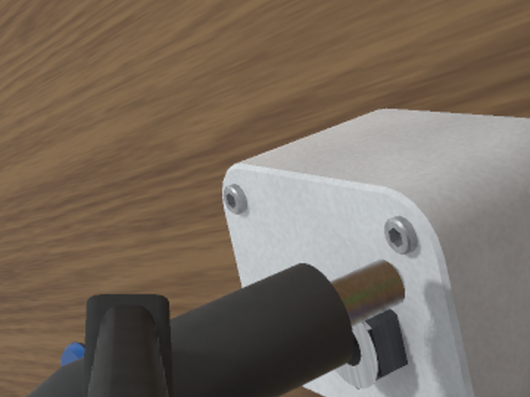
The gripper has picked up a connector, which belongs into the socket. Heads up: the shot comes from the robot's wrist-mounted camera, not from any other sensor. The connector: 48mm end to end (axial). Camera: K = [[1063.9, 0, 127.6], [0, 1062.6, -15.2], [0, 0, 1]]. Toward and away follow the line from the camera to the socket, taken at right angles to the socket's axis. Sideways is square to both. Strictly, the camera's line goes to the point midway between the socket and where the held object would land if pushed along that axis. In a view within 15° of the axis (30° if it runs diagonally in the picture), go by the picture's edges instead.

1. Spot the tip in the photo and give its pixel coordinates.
[394, 279]

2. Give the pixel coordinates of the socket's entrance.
[345, 343]

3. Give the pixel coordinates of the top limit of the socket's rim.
[334, 321]

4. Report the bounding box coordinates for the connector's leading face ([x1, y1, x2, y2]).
[383, 263, 405, 295]

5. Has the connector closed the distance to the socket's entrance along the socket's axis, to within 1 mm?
yes

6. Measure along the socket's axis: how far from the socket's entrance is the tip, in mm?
0.3 mm

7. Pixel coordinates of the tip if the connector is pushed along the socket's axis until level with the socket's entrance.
[395, 278]

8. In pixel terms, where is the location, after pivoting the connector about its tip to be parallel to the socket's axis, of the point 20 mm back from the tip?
[260, 344]

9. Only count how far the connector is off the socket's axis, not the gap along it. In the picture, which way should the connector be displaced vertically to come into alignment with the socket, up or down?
Down

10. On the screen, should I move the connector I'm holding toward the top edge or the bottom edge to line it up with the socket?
bottom

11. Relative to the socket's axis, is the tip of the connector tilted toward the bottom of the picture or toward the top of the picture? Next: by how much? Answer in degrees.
1° down

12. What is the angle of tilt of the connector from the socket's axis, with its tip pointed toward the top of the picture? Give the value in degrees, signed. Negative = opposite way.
-1

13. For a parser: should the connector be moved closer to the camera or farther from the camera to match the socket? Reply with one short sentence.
It should be moved farther from the camera.

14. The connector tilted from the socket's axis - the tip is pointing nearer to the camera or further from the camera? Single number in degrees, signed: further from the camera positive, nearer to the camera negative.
-3

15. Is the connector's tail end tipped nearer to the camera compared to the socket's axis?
no
